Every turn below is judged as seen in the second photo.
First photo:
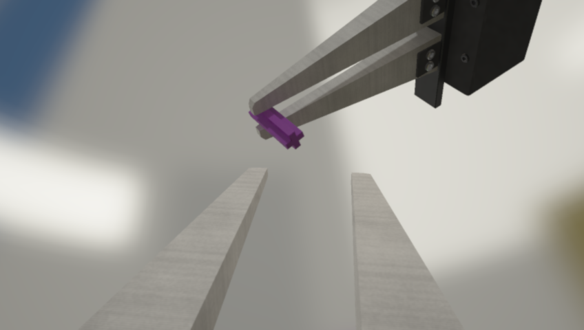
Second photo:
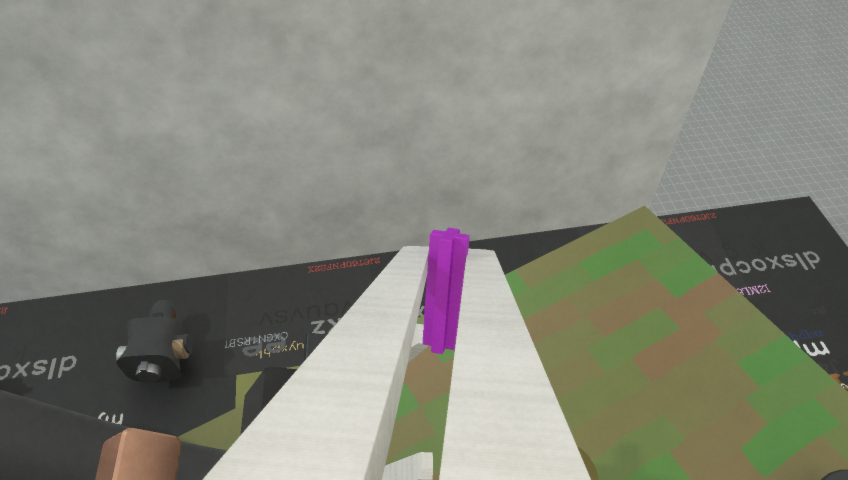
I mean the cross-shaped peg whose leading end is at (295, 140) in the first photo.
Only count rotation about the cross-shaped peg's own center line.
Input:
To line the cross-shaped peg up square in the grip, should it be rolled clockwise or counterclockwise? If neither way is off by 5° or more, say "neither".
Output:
Counterclockwise

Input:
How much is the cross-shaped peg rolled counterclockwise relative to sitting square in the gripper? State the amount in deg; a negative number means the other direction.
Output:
-9
